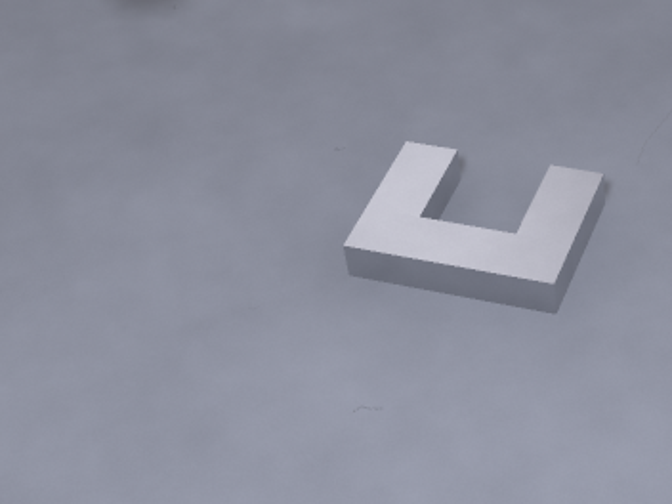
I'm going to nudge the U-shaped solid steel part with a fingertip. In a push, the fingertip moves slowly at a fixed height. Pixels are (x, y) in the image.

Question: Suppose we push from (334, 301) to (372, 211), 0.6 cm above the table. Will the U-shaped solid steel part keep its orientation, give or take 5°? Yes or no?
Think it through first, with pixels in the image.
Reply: In the image, it goes mostly up.
The center of mass is at (473, 232).
The push's line passes left of the center of mass.
Pushing up, left of the center of mass, turns it clockwise.
Answer: No
